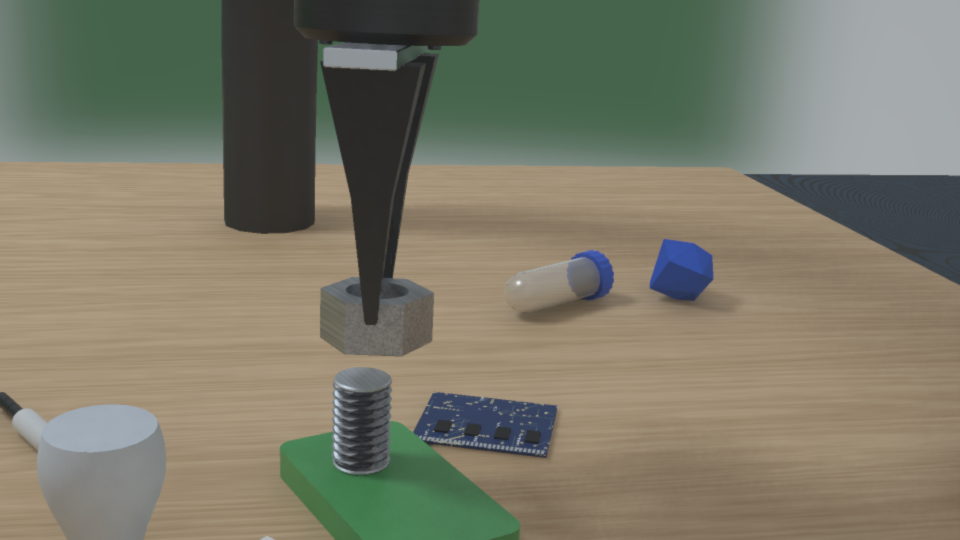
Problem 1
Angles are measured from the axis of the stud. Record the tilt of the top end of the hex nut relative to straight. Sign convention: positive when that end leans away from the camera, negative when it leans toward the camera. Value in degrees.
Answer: 3°
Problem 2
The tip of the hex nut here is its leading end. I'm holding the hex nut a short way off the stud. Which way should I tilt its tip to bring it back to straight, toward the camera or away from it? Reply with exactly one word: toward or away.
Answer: away
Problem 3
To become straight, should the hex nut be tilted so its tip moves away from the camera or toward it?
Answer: It should be tilted so its tip moves away from the camera.
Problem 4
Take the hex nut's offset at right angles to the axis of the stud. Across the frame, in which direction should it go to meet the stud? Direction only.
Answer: left
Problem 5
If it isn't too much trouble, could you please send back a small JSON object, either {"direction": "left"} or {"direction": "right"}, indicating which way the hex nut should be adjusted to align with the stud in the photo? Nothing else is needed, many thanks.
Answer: {"direction": "left"}
